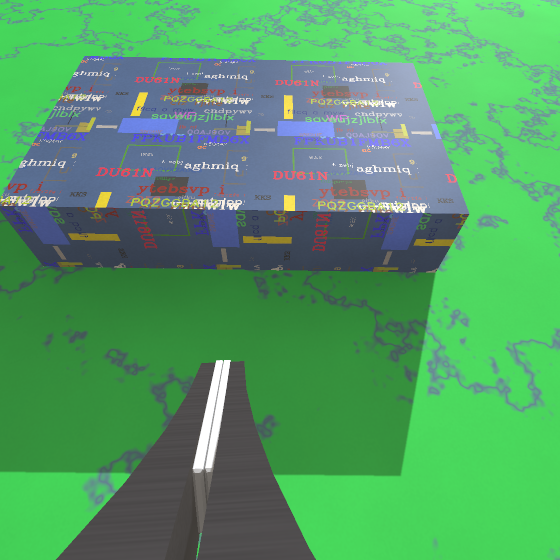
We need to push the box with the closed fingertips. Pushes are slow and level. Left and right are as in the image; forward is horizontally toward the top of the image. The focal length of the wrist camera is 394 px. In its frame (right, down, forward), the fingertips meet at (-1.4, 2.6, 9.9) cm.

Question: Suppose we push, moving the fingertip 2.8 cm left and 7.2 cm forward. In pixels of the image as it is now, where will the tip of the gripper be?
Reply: (160, 186)

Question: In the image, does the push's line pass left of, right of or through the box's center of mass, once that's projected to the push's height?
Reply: Left of it

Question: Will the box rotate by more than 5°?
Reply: Yes.
